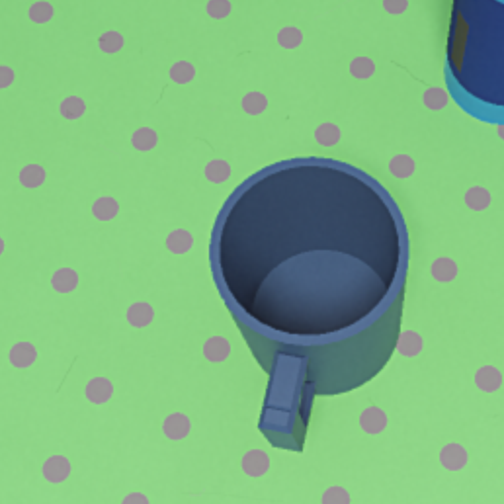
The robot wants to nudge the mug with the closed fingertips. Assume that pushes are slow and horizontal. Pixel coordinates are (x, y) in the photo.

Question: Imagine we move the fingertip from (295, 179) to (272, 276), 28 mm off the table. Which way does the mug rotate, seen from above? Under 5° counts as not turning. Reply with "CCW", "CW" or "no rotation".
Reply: CCW

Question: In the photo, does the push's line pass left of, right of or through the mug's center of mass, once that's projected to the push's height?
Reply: Left of it

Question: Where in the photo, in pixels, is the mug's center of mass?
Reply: (314, 308)

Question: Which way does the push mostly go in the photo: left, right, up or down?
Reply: down
